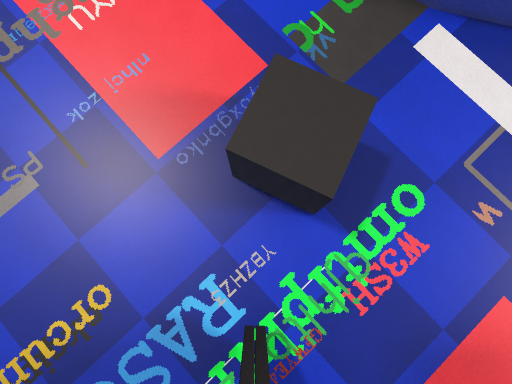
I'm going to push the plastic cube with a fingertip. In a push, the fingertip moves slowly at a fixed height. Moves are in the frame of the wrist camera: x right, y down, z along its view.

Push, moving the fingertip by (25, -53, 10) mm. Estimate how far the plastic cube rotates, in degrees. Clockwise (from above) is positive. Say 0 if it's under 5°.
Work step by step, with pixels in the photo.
The push goes from (254, 337) to (327, 174).
In the photo, it goes mostly up.
The center of mass is at (296, 141). Projected to the push's height, it's at (294, 148).
The push's line passes right of the center of mass.
Pushing up, right of the center of mass, turns it counterclockwise.
Answer: -33
